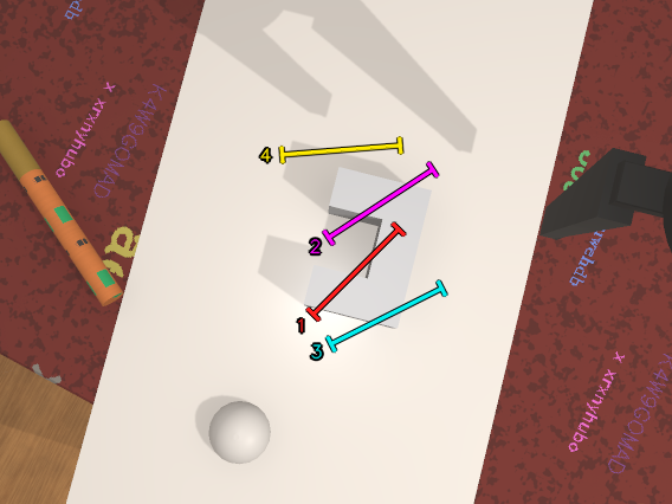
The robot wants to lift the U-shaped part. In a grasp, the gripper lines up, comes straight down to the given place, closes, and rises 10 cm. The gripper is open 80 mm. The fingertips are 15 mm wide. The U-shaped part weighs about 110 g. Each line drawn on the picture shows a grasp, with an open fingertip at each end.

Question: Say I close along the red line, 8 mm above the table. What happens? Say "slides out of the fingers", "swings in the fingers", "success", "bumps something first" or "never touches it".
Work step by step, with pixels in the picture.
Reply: Open fingertips: (313, 314) and (398, 229)
Way in: a finger hits the U-shaped part at (396, 214).
Answer: bumps something first
